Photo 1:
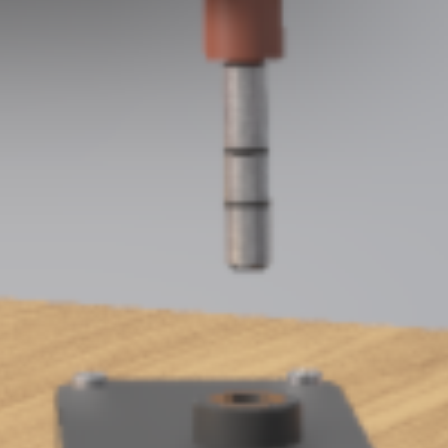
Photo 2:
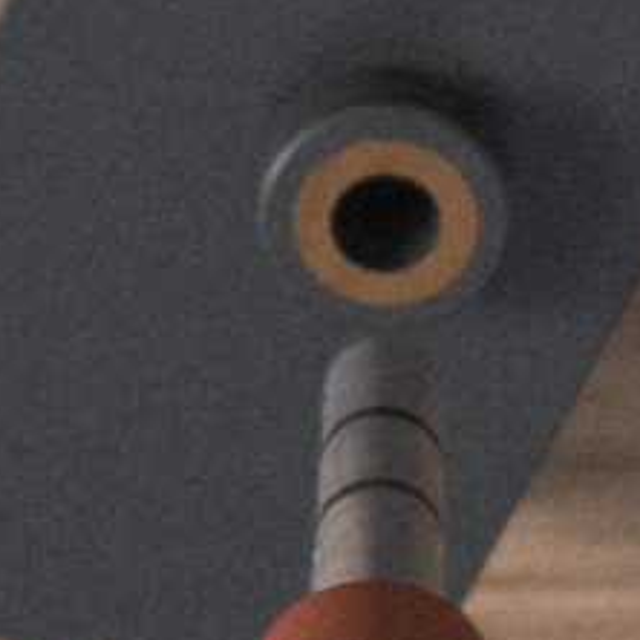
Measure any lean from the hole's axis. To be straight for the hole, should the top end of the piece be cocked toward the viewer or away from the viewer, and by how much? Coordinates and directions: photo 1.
Toward the viewer, 2°
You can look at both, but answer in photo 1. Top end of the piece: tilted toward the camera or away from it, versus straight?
Away
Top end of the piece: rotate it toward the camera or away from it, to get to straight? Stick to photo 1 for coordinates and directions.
Toward
